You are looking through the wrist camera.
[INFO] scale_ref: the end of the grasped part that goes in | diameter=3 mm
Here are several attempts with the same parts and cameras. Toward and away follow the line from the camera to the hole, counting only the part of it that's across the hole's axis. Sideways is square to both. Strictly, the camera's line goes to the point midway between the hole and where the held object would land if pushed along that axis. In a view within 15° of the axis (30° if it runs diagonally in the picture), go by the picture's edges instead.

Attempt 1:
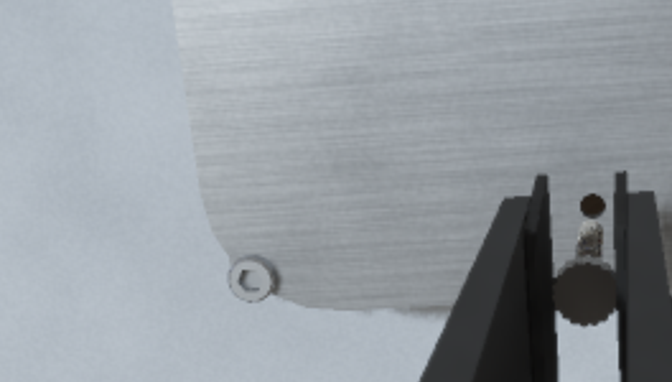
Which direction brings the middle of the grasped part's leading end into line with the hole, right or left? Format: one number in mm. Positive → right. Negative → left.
0.0

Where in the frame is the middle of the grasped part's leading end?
x=591, y=230

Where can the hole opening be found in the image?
x=592, y=206

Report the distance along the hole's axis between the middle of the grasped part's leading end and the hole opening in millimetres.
Unclear when looking along the axis: roughly 0 to 20 mm. A look from the side would help.

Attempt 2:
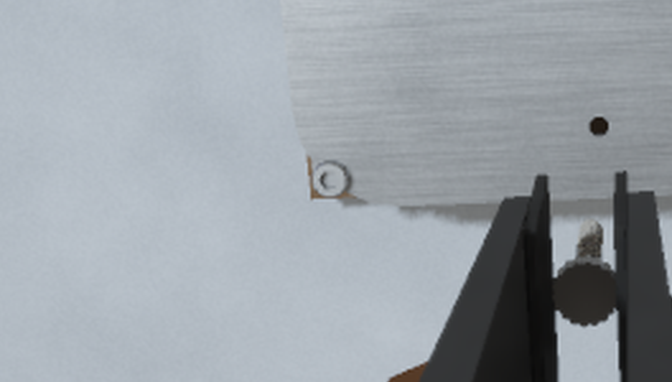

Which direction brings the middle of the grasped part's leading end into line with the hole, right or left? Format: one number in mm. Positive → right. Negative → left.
-0.1

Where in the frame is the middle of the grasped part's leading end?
x=591, y=230

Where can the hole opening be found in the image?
x=598, y=126

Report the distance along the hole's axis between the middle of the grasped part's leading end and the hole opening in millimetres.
Unclear when looking along the axis: roughly 53 to 80 mm. A look from the side would help.

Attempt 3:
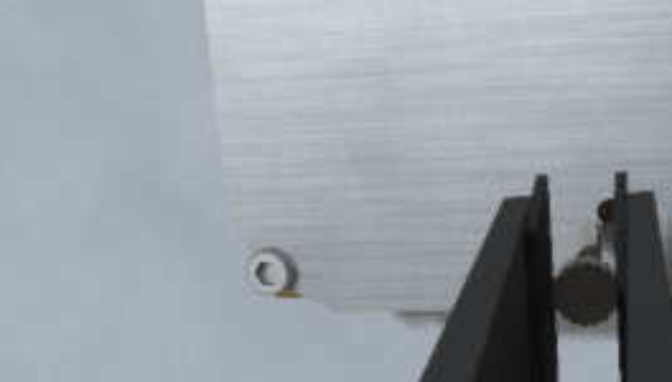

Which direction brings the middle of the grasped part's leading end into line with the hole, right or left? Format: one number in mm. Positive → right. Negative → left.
+1.8

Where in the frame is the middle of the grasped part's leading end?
x=591, y=230

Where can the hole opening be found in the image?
x=610, y=212

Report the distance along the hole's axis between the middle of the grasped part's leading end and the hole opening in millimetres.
2.7 mm

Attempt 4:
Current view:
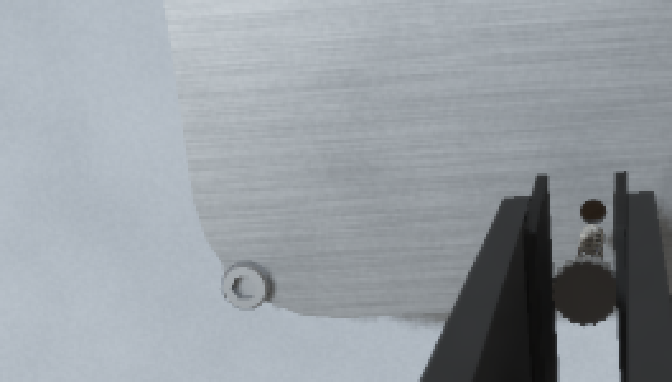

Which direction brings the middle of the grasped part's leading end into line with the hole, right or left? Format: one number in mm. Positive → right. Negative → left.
-0.1

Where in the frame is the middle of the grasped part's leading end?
x=592, y=235

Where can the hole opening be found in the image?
x=593, y=211

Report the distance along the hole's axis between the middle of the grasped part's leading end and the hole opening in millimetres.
Unclear when looking along the axis: roughly 0 to 16 mm. A look from the side would help.

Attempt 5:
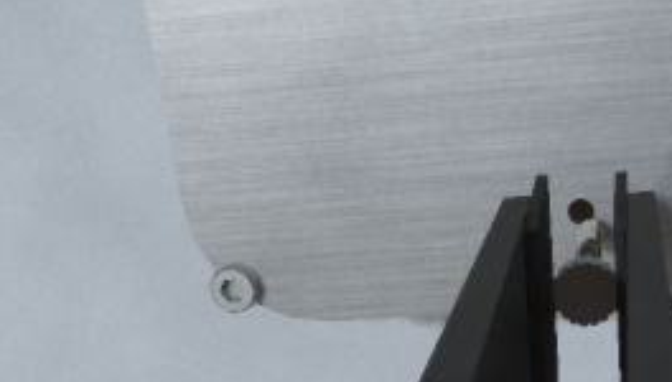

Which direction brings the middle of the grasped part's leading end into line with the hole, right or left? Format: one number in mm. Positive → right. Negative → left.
-2.0

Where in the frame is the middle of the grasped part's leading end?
x=591, y=230

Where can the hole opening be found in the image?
x=581, y=211

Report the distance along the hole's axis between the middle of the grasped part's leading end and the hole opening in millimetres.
1.6 mm

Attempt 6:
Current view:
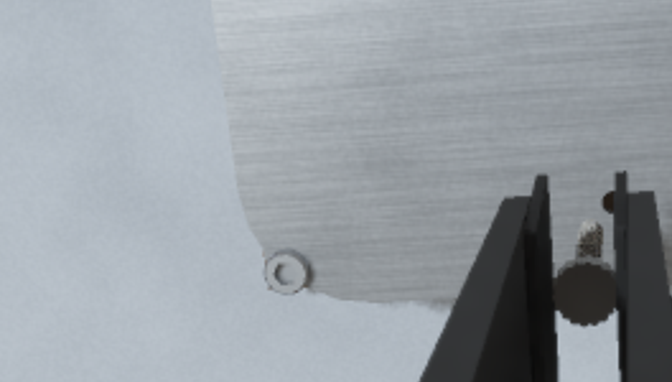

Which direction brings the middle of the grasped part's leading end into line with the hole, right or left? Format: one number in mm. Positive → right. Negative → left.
+2.7

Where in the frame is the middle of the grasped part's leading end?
x=591, y=230

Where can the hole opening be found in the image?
x=614, y=202

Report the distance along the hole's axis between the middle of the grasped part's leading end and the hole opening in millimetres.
Unclear when looking along the axis: roughly 8 to 29 mm. A look from the side would help.

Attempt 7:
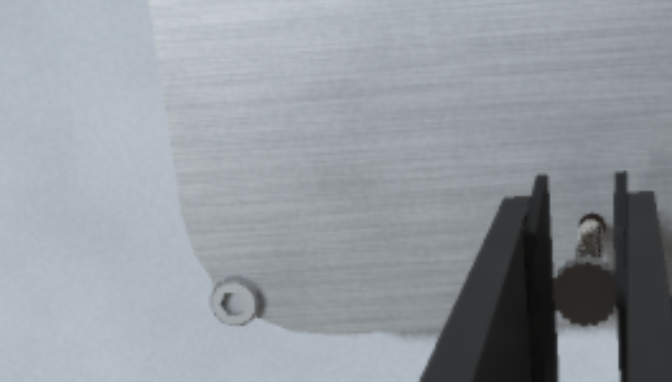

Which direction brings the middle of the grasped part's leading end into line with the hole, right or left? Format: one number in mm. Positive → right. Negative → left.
+0.1

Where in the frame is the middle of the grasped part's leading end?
x=591, y=231

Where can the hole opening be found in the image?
x=592, y=226

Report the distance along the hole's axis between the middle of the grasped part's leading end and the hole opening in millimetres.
Unclear when looking along the axis: roughly 0 to 10 mm. A look from the side would help.

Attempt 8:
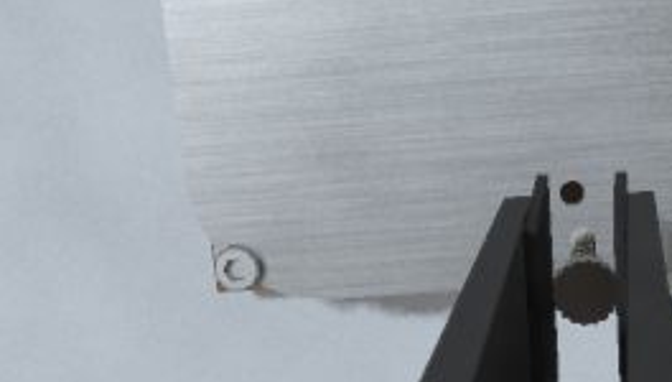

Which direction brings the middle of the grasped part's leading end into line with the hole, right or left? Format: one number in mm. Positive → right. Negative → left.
-1.1

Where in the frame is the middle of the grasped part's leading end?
x=582, y=238

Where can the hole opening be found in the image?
x=572, y=193

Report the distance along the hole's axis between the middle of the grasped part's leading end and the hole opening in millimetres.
Unclear when looking along the axis: roughly 5 to 26 mm. A look from the side would help.
